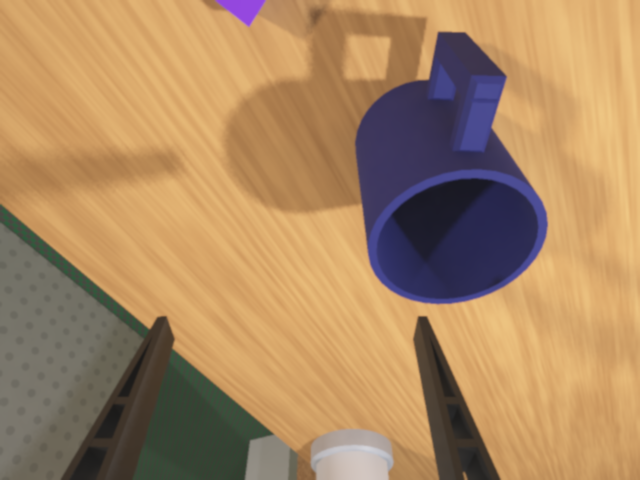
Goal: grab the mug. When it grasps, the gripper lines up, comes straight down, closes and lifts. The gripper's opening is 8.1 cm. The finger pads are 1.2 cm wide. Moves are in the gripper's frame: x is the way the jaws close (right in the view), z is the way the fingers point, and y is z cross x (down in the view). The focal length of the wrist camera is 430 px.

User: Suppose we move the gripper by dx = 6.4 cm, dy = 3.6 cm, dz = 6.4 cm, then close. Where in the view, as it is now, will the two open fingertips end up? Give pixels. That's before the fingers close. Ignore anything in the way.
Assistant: (349, 270) and (512, 269)

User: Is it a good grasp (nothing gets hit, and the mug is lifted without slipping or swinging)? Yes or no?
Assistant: No
